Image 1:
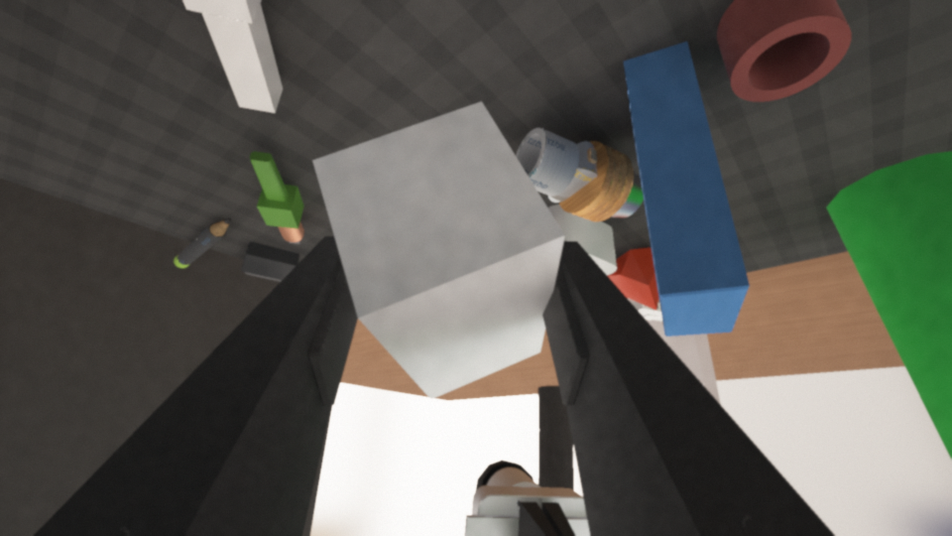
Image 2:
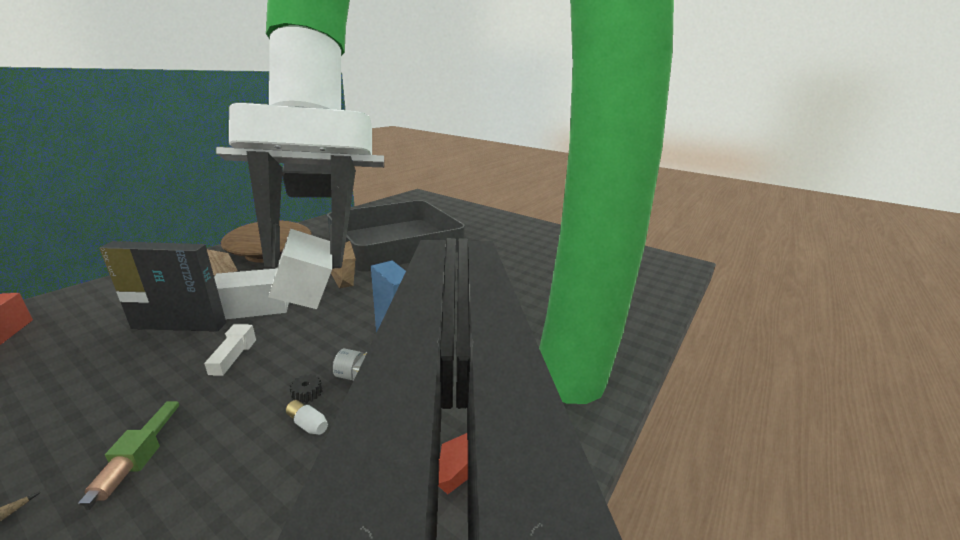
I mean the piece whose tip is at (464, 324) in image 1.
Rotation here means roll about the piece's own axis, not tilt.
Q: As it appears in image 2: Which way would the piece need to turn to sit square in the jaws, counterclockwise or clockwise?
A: Counterclockwise

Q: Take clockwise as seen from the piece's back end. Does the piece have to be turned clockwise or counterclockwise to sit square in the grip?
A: Clockwise

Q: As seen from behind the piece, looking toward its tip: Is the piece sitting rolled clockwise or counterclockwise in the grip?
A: Counterclockwise
